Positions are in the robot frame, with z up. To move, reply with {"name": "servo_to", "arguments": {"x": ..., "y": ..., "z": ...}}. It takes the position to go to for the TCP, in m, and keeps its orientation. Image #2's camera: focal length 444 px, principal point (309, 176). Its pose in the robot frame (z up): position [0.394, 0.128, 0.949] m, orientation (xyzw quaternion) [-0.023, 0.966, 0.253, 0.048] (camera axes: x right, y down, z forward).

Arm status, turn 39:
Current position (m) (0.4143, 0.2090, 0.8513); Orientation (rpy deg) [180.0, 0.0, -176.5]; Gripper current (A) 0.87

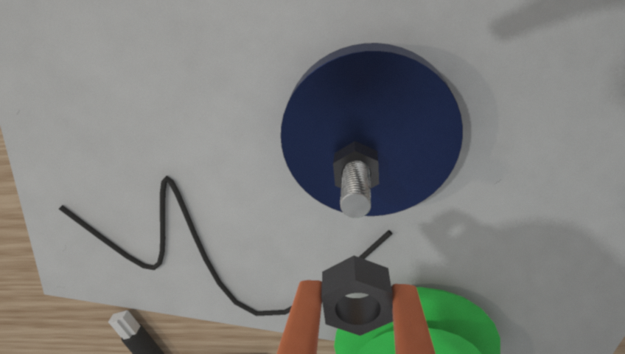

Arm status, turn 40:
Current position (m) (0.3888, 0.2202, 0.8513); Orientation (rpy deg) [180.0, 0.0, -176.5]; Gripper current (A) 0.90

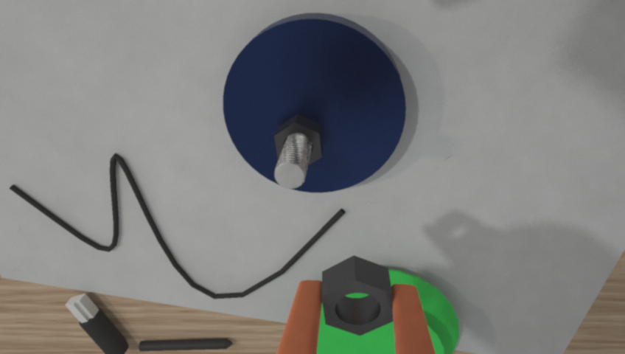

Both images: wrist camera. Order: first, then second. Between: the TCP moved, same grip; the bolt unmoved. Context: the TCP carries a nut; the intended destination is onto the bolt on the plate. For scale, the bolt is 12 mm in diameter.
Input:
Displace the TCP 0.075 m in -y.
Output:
{"name": "servo_to", "arguments": {"x": 0.3888, "y": 0.1452, "z": 0.8513}}
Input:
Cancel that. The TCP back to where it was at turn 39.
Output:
{"name": "servo_to", "arguments": {"x": 0.4143, "y": 0.2090, "z": 0.8513}}
